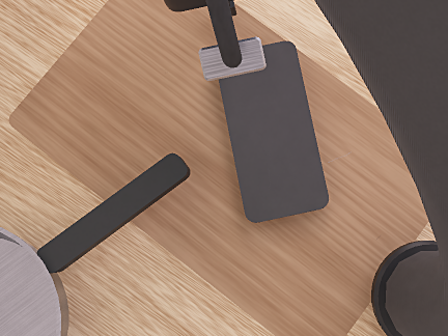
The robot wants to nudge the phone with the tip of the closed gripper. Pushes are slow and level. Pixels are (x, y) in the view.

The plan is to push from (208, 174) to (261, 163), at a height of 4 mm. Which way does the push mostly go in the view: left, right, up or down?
right

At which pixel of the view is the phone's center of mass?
(271, 130)

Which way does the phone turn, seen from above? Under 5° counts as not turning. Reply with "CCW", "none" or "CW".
CCW
